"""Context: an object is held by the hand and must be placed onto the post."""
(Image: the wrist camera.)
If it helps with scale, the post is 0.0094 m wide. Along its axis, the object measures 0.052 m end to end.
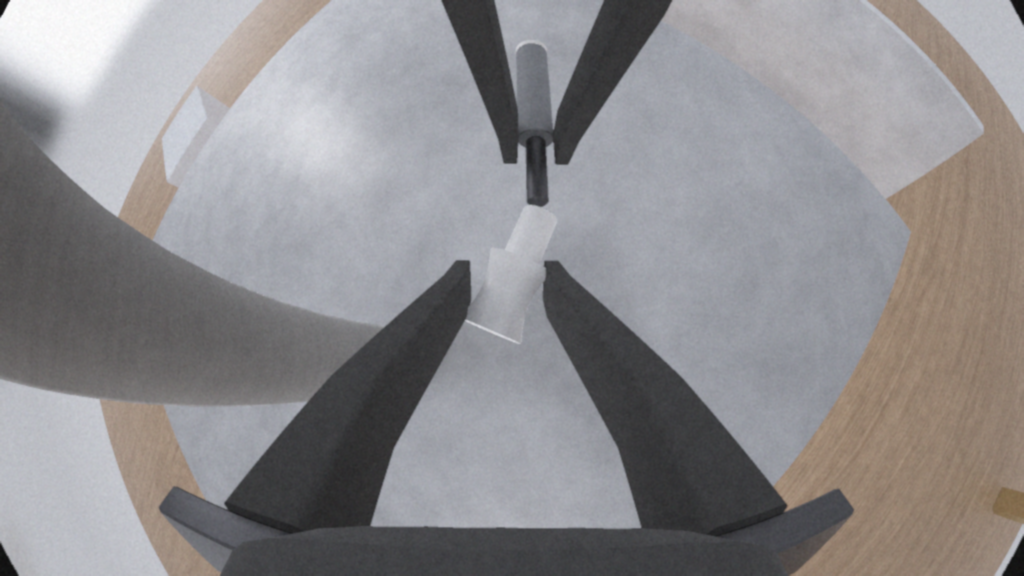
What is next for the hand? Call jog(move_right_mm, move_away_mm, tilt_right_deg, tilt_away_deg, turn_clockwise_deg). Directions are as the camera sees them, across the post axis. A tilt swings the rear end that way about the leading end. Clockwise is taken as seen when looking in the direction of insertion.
jog(-1.0, -0.9, 23, 1, 0)
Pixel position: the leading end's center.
(540, 214)
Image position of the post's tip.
(537, 204)
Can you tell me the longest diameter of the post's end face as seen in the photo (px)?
17
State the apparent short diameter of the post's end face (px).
7
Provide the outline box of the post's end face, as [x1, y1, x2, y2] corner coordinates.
[529, 200, 546, 207]
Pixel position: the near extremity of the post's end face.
(537, 200)
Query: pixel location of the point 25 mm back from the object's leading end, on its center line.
(517, 268)
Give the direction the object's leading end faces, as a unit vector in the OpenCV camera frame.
[0.39, -0.90, 0.20]
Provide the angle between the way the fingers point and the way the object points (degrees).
60.1
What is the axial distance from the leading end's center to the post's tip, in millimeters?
4.5
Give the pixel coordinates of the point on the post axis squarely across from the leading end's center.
(538, 213)
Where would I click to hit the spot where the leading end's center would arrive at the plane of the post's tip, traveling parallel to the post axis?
(540, 204)
